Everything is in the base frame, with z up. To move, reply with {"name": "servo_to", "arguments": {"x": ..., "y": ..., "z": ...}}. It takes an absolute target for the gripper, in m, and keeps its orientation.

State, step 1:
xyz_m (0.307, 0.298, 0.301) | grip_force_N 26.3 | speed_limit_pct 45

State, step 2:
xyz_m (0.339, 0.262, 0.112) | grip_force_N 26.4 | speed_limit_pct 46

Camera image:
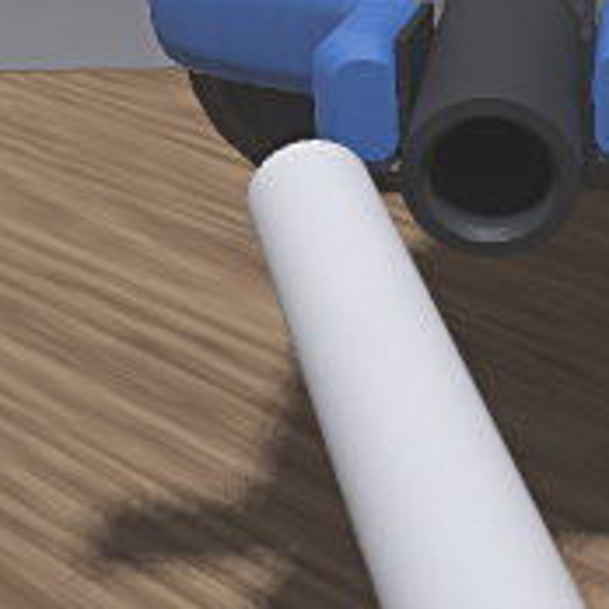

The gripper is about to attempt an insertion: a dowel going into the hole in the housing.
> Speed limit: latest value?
46%

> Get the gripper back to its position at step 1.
{"name": "servo_to", "arguments": {"x": 0.307, "y": 0.298, "z": 0.301}}
